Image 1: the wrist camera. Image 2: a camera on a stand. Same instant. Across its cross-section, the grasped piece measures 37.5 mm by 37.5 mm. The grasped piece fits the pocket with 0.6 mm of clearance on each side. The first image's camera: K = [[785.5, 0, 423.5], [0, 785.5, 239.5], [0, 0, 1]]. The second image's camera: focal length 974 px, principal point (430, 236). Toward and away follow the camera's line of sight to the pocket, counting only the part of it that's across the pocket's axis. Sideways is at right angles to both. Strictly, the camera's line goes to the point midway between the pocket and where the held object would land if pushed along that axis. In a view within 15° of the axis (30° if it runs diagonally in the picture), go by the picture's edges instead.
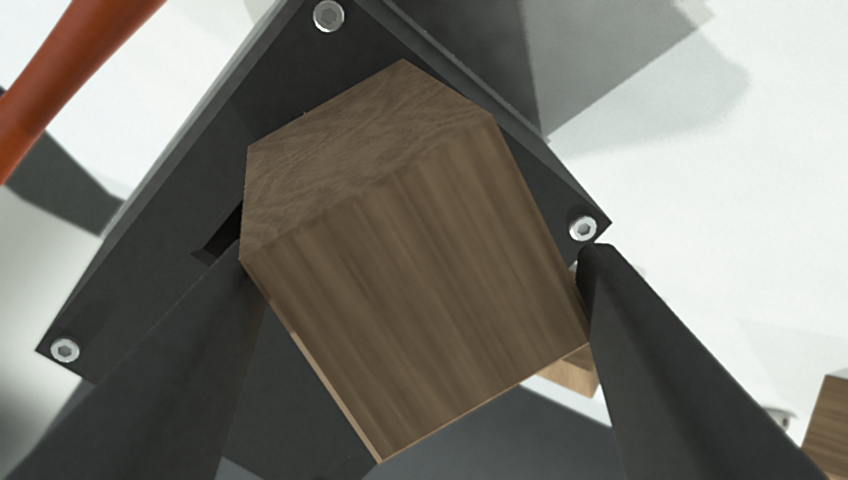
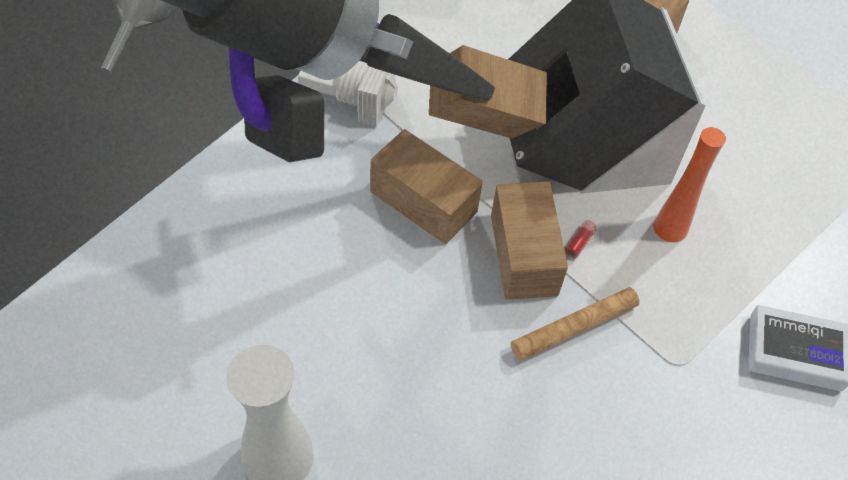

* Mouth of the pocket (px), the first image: (320, 238)
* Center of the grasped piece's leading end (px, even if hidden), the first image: (368, 175)
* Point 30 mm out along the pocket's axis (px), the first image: (319, 301)
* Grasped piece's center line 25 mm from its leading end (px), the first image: (384, 207)
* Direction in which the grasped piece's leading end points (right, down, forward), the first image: [-0.19, -0.32, 0.93]
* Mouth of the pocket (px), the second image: (551, 88)
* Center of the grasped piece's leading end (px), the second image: (529, 106)
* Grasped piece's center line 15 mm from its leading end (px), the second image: (512, 101)
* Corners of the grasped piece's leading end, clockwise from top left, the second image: (514, 90), (546, 74), (545, 123), (513, 137)
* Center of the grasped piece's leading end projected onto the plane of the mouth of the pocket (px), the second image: (532, 107)
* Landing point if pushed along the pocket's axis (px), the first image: (367, 171)
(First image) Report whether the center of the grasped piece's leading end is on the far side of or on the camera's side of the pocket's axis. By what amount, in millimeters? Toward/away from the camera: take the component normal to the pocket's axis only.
15.9 mm to the camera's side
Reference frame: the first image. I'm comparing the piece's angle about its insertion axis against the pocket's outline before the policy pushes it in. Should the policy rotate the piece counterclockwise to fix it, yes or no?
Yes.
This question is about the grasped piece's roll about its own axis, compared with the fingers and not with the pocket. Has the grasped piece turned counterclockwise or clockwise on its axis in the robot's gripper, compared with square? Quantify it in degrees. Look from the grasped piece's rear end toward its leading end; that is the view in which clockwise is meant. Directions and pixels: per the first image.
28.5° counterclockwise
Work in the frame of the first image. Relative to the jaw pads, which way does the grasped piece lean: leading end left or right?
Left
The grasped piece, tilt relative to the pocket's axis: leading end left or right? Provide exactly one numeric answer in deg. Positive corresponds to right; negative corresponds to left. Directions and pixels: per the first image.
-4.7
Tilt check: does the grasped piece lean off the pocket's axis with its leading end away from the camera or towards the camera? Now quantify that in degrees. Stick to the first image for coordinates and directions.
5.1° away
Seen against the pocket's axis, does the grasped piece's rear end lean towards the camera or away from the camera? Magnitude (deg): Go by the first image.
5.1° towards
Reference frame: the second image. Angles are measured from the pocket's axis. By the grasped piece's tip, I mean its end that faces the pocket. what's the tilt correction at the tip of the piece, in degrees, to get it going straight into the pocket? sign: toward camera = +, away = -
-4.3°
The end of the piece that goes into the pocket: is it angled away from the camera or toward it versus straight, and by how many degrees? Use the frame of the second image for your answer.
Toward the camera, 4.3°
